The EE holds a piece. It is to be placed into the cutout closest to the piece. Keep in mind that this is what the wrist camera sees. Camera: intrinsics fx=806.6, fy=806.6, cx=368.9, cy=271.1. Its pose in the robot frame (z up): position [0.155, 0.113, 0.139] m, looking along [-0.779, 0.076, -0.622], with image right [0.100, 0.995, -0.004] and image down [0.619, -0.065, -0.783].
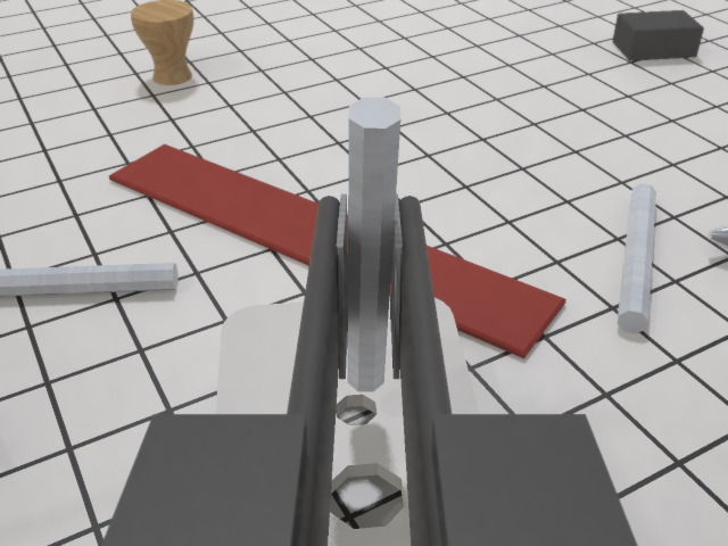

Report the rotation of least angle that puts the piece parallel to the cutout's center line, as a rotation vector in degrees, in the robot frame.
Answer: [1, -9, 0]

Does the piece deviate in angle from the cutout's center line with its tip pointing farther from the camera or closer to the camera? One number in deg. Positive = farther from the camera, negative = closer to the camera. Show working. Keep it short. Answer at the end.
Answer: Tip at (365, 376)
50 mm back along its center line: (372, 176)
If it were straight, that would be at (363, 146)
The difference has a component of 26.5 px closer to the camera
At about 3.45 px/mm, that's 26.5 / 3.45 = 7.7 mm
Its top leans asin(7.7 / 50) = 9° that way, so its tip points farther from the camera
So: 9

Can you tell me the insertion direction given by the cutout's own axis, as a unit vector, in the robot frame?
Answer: [0.00, 0.00, -1.00]

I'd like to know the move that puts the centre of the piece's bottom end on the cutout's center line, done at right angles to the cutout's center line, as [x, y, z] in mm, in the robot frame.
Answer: [-1.2, -1.9, 0.0]

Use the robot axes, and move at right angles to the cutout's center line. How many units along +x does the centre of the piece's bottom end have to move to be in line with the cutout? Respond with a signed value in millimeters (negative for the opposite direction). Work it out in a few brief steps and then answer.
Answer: Move right ≈ -2.0 mm, along [0.08, 1.00, 0.00]
Move farther from the camera ≈ 1.0 mm, along [-1.00, 0.08, 0.00]
x: -2.0 × 0.08 + 1.0 × -1.0 = -1.2 mm
So: -1.2

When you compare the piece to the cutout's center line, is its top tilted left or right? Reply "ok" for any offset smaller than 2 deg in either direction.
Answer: ok

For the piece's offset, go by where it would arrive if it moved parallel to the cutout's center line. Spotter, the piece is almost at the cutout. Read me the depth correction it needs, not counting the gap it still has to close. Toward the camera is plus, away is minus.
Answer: -1.0 mm

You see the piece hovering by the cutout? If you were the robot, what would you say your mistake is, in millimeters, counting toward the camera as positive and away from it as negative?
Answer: +1.0 mm

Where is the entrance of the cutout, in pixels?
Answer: (356, 409)

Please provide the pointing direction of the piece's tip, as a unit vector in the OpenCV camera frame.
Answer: [-0.02, 0.68, 0.73]

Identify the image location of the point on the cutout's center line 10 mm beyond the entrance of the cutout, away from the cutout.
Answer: (355, 374)

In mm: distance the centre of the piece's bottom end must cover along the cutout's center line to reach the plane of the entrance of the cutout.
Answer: 10.4 mm

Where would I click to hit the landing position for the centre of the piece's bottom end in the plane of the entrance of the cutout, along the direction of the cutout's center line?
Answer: (366, 413)
